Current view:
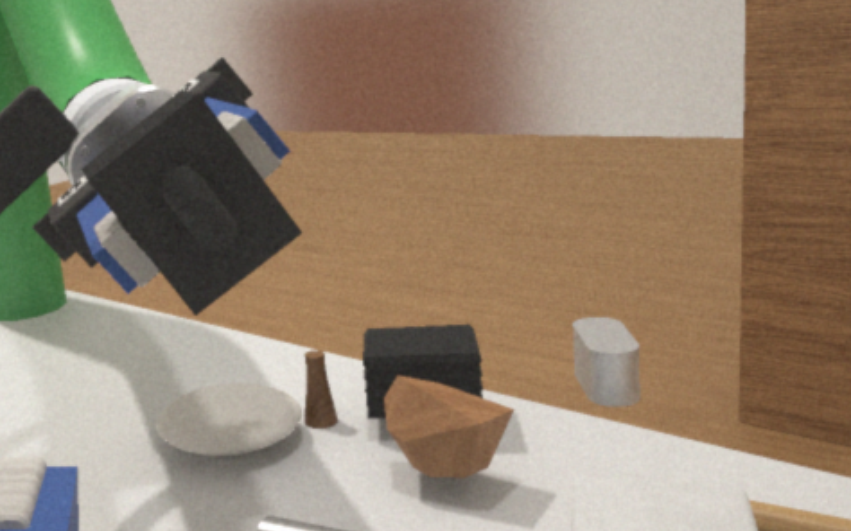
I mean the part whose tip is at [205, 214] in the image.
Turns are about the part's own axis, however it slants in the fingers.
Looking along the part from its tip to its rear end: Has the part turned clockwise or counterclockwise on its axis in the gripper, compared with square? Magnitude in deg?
Clockwise, 4°
